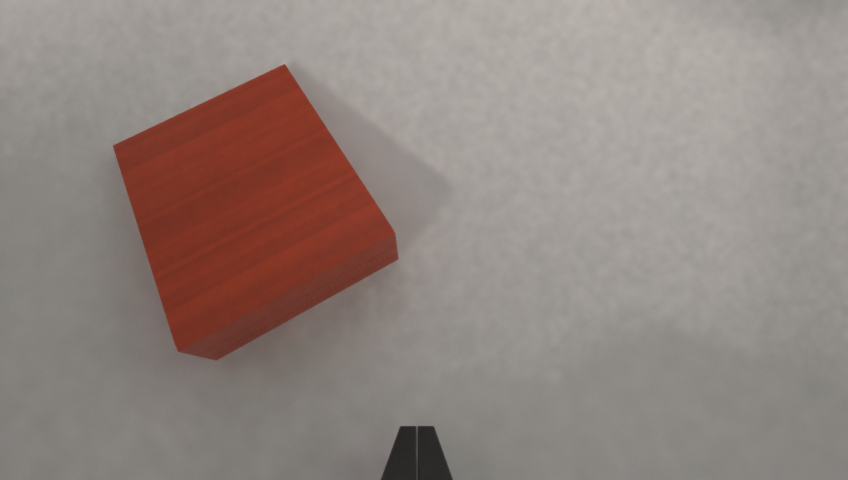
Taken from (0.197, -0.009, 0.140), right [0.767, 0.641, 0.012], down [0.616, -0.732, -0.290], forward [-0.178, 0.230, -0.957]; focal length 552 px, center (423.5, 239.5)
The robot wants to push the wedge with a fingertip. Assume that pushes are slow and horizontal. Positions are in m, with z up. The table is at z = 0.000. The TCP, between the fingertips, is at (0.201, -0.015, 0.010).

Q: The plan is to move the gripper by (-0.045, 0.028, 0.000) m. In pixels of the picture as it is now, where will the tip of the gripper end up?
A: (352, 224)

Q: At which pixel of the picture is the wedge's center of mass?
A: (260, 219)

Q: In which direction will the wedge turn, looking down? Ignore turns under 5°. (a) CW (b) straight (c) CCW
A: c
